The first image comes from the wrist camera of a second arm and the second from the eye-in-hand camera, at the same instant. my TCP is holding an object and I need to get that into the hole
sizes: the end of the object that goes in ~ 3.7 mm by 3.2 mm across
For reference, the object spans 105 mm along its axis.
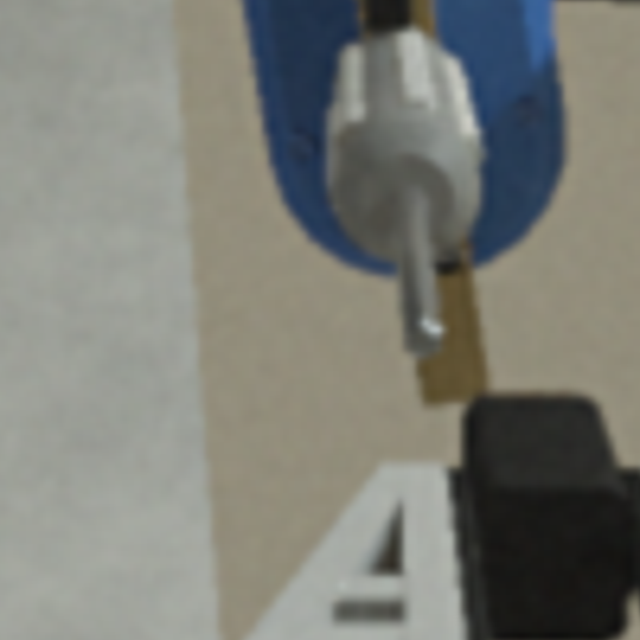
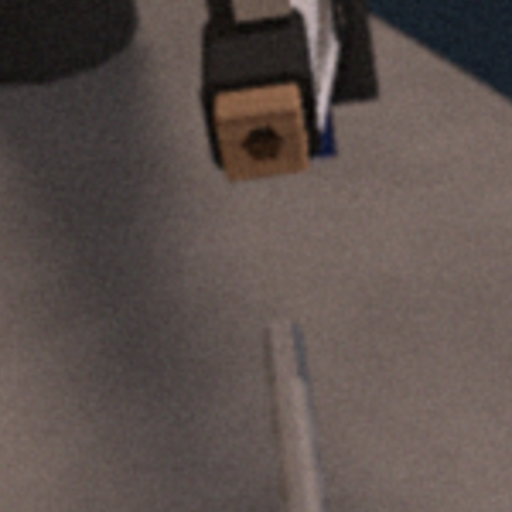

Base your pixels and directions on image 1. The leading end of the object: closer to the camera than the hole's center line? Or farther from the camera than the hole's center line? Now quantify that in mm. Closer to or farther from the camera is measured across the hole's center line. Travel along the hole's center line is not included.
1.3 mm closer
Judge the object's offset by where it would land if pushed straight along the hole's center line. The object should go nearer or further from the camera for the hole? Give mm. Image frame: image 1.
Further, 1.3 mm.
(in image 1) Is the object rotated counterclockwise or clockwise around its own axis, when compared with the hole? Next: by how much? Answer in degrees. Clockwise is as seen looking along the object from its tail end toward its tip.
1° counterclockwise
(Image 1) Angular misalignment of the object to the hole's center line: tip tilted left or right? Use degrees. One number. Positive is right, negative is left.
0
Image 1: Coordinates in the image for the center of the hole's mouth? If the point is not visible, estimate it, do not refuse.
(525, 438)
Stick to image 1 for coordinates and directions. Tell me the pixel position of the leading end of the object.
(422, 341)
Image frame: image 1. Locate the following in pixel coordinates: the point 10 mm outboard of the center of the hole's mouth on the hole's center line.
(516, 395)
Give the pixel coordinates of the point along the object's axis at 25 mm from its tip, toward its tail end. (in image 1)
(413, 256)
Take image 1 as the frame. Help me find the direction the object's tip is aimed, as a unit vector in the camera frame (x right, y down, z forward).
[0.01, 0.24, -0.97]
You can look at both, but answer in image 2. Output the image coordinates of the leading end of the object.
(282, 333)
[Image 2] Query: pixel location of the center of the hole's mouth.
(262, 145)
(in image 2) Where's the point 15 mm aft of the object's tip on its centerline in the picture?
(294, 431)
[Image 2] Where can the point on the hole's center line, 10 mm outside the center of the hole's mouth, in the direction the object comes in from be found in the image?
(264, 191)
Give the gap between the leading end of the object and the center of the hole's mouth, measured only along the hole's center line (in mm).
23.6
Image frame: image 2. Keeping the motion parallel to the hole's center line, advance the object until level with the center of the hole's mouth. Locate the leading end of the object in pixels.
(275, 210)
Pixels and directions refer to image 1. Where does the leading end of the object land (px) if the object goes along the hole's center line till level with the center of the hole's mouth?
(429, 435)
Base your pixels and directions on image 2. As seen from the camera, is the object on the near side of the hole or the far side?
far
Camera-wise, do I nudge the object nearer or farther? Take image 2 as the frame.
nearer
